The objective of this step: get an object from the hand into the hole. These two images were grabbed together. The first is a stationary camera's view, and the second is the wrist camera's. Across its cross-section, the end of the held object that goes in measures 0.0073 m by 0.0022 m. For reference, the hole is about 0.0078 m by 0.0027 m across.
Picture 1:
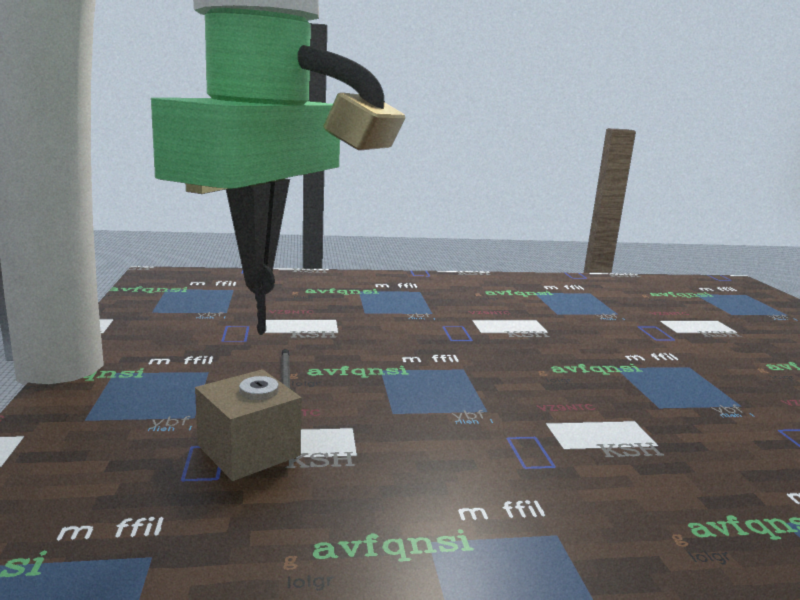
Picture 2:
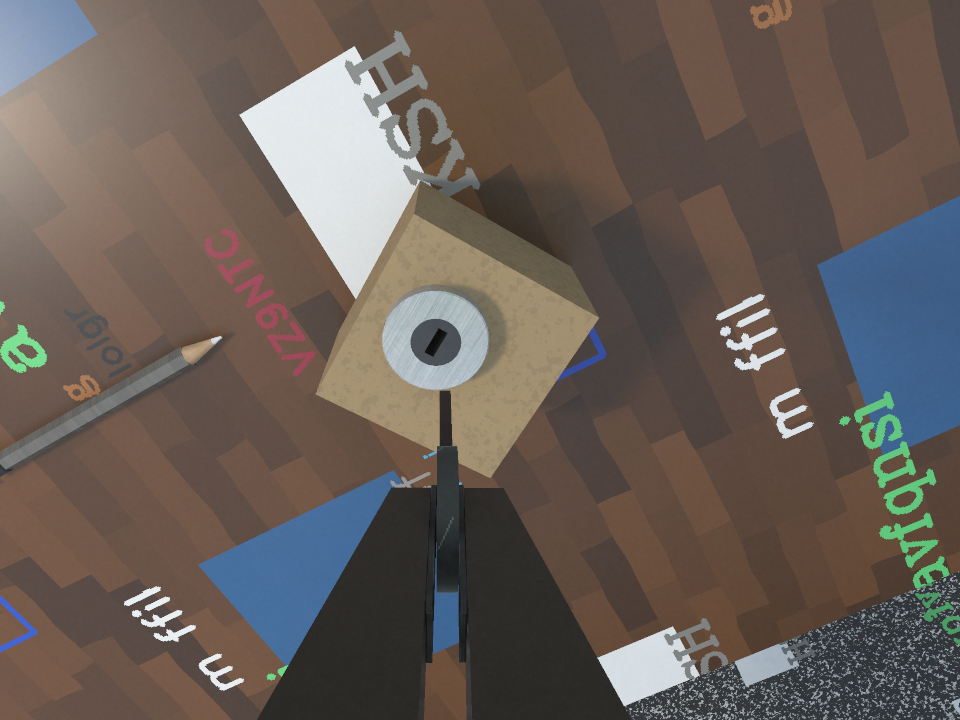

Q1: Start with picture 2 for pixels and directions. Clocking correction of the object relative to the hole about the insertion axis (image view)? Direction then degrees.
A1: CW 29 deg
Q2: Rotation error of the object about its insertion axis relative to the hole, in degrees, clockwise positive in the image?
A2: -29
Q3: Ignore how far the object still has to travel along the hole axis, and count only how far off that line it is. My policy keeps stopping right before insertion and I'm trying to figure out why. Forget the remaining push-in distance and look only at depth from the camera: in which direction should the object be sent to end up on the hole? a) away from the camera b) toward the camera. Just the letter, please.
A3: a
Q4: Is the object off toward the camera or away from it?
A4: toward
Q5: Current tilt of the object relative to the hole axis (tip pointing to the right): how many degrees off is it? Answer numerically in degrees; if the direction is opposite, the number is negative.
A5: -1
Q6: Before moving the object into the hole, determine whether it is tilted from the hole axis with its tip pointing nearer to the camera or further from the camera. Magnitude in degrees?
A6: 1 deg nearer
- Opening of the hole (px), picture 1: (259, 384)
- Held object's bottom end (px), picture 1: (261, 334)
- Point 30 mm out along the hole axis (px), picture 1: (258, 347)
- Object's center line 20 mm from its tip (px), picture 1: (260, 308)
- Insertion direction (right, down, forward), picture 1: [-0.06, 0.94, 0.32]
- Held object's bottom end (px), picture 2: (444, 399)
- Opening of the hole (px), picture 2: (435, 342)
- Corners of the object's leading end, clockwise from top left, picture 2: (439, 395), (450, 395), (450, 404), (439, 404)
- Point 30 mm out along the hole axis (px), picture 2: (434, 392)
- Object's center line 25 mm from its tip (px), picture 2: (446, 463)
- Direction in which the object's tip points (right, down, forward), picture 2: [-0.05, -0.42, 0.91]
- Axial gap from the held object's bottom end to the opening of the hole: 4.15 cm
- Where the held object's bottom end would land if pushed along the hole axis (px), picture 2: (445, 329)
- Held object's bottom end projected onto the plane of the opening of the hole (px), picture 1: (261, 386)
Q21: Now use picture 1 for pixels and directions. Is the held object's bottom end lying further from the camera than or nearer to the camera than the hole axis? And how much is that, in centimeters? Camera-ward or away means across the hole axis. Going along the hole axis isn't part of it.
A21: 0.41 cm nearer
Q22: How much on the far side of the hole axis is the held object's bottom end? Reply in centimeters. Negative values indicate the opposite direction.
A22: -0.41
